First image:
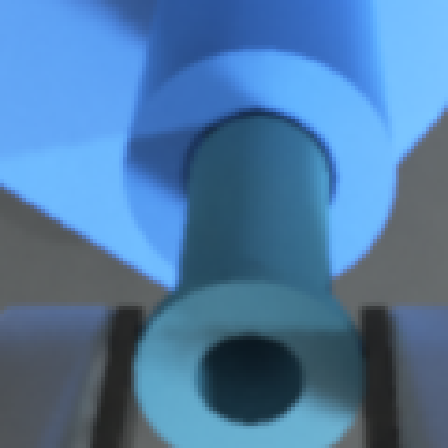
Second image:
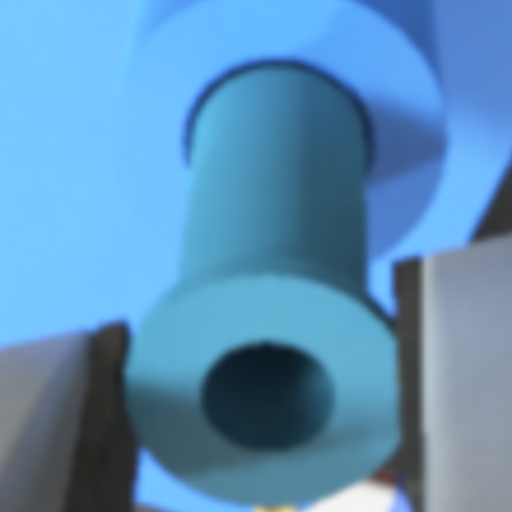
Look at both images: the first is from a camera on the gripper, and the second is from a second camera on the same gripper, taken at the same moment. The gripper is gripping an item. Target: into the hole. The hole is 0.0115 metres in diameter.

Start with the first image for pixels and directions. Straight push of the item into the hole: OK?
Yes. It's lined up and straight, so slide it straight in.
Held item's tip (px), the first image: [259, 179]
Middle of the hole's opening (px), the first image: [259, 179]
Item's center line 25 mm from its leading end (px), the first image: [251, 350]
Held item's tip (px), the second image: [279, 145]
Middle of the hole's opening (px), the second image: [279, 144]
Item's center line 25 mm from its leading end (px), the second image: [269, 359]
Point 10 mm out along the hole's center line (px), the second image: [275, 220]
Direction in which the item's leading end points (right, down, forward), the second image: [0.00, -0.56, 0.83]
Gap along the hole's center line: 0 mm
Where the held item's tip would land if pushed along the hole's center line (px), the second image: [279, 144]
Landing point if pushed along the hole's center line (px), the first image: [259, 178]
